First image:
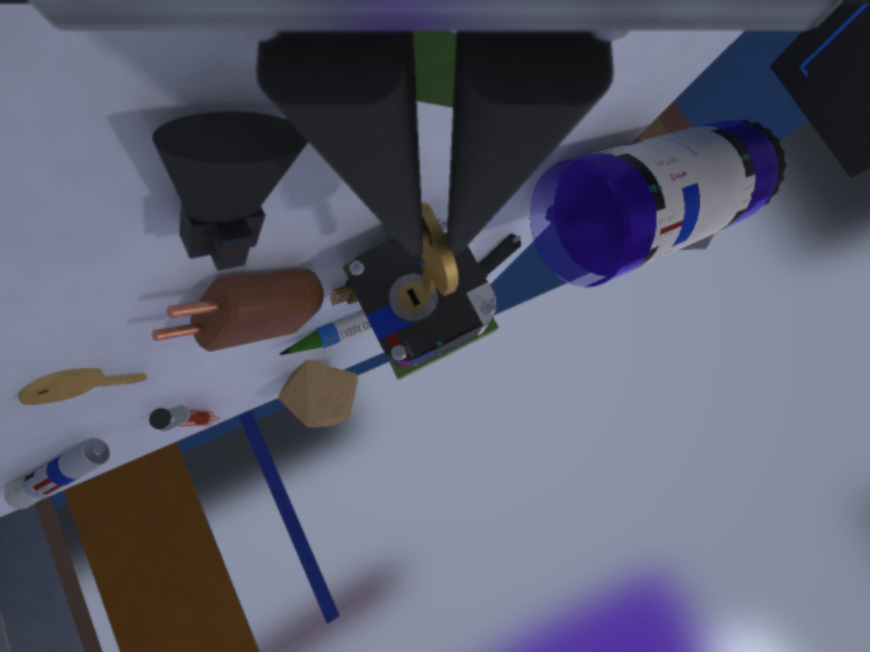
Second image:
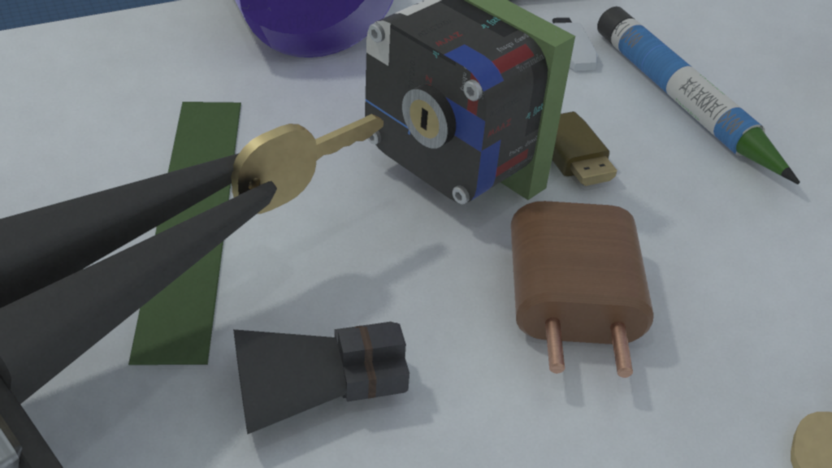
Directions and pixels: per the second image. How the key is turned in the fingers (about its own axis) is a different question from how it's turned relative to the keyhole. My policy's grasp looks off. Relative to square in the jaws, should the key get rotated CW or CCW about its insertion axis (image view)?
CW
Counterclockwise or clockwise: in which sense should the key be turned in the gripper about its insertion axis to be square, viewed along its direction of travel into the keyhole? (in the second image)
Clockwise
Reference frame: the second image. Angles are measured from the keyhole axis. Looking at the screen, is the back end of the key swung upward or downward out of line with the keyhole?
upward
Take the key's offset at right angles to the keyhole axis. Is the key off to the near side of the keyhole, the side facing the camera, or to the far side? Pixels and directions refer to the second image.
far
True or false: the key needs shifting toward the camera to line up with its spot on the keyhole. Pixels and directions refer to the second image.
True
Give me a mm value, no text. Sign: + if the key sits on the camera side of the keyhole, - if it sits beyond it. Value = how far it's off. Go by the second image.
-1.6
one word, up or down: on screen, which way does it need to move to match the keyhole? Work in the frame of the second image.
down
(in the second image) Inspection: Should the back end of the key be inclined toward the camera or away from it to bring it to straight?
The back end should be inclined 3° toward the camera.
